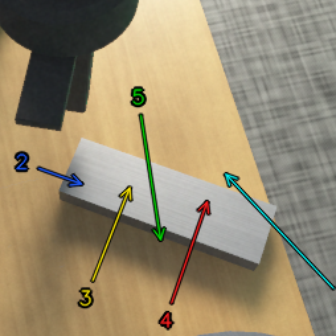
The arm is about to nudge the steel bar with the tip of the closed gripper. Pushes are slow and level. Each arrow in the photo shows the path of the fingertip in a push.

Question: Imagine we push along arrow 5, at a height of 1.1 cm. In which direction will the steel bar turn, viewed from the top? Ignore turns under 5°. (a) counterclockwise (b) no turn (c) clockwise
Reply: a
